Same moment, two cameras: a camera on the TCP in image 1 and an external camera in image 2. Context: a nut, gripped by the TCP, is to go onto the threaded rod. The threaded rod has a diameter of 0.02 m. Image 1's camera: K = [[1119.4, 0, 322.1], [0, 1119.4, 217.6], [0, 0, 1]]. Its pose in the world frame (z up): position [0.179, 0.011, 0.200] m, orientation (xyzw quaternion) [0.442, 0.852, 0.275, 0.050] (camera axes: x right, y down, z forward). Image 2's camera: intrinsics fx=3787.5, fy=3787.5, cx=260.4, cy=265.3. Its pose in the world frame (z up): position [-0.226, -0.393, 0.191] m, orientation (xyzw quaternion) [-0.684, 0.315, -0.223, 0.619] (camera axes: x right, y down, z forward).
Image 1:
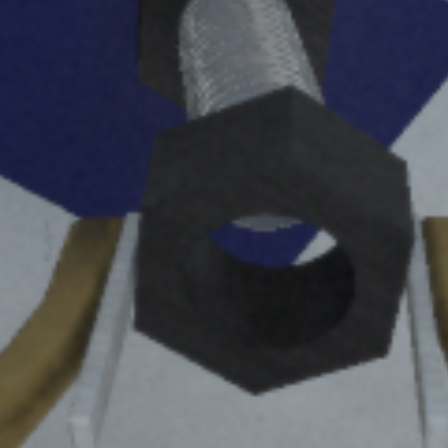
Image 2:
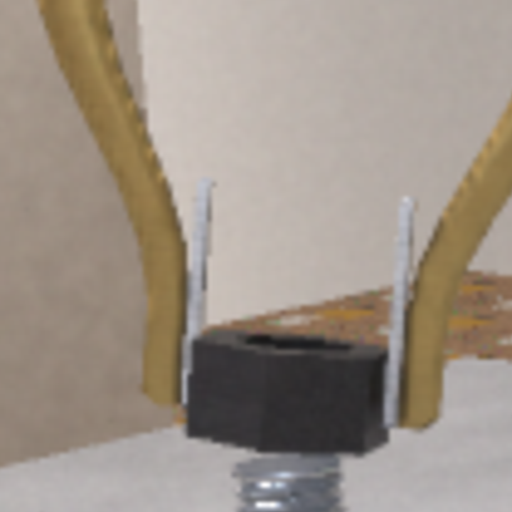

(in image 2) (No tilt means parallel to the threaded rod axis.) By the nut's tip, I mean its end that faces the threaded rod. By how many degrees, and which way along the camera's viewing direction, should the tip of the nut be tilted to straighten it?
3° away from the camera
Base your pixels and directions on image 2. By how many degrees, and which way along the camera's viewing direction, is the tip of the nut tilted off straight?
3° toward the camera
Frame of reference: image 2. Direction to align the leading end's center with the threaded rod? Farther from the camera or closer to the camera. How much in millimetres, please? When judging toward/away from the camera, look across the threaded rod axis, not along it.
closer, 3 mm
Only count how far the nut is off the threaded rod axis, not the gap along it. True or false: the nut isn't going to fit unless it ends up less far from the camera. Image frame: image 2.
True
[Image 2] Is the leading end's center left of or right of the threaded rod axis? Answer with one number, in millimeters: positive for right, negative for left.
0
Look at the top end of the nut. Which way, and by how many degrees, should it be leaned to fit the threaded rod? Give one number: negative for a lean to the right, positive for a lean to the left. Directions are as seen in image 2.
+10°
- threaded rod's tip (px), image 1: (270, 170)
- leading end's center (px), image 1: (275, 205)
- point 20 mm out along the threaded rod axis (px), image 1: (290, 251)
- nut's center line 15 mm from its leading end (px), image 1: (270, 275)
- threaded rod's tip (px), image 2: (286, 462)
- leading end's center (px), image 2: (286, 440)
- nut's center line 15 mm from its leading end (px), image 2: (293, 355)
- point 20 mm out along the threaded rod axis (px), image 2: (276, 349)
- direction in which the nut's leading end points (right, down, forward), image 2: [-0.08, 0.99, 0.09]
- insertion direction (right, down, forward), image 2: [0.08, 0.99, 0.13]
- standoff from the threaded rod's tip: 3 mm
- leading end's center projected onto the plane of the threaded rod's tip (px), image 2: (287, 459)
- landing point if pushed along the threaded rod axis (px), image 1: (272, 192)
